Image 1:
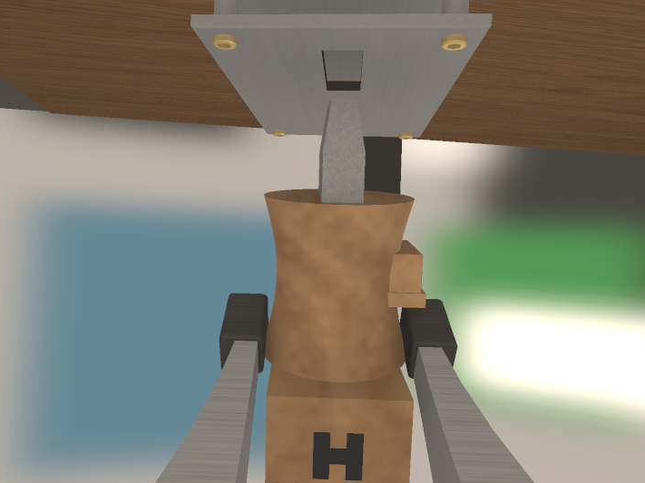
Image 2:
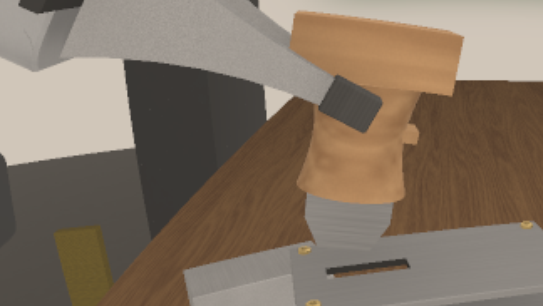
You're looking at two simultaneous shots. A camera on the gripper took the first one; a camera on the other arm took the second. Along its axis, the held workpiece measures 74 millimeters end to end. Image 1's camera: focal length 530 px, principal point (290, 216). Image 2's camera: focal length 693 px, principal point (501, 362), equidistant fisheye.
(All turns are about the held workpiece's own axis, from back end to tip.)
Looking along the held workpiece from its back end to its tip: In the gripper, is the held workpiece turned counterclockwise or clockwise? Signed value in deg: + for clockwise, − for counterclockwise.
0

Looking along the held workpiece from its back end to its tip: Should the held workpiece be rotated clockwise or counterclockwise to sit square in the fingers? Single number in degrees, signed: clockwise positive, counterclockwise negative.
0
